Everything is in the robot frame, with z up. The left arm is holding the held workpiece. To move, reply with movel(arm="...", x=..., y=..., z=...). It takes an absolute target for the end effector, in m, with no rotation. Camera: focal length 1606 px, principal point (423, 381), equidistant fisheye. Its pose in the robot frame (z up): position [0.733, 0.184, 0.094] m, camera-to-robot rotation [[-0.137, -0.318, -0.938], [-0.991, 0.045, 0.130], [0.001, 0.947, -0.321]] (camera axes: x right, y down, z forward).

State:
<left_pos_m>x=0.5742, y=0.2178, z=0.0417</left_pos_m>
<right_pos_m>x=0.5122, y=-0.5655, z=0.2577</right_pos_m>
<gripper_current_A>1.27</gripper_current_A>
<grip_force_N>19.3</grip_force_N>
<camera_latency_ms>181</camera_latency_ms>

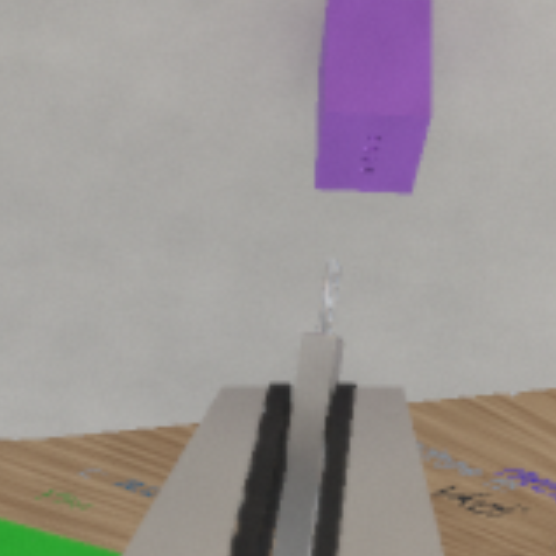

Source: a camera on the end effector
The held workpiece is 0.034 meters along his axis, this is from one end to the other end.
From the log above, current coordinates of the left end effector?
x=0.5742, y=0.2178, z=0.0417
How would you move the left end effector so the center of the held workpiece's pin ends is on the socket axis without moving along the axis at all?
movel(arm="left", x=0.5725, y=0.2144, z=0.0417)
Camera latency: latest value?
181 ms
